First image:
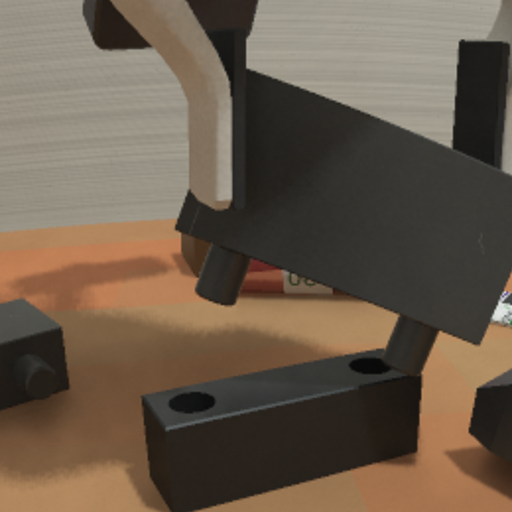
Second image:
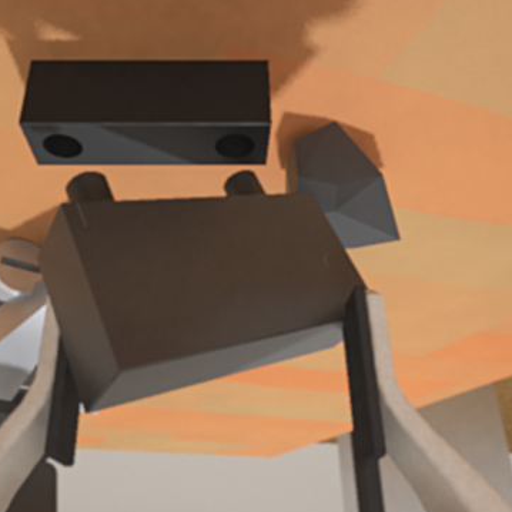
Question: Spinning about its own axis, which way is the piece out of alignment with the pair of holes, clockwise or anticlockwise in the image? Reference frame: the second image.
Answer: It's out clockwise.
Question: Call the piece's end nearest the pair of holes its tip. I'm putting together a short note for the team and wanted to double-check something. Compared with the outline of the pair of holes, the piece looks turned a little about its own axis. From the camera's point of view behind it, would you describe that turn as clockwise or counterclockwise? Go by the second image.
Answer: Clockwise
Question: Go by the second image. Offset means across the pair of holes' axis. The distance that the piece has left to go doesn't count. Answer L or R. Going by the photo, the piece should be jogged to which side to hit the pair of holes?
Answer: L
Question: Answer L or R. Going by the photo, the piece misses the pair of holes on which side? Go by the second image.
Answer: R
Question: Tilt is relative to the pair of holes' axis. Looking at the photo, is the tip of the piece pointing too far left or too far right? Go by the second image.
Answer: It's pointing too far left.
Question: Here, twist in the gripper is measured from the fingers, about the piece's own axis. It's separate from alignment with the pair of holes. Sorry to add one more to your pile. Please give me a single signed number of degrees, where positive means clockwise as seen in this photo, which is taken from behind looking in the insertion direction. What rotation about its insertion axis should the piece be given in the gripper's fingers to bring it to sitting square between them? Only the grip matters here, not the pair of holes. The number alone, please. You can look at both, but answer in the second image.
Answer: -28.9
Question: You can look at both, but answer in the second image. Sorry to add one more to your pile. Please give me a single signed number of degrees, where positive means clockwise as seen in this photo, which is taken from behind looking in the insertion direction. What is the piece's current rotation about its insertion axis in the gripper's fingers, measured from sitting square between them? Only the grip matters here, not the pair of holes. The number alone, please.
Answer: 28.9
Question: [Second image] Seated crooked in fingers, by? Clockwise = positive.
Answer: +28.9°
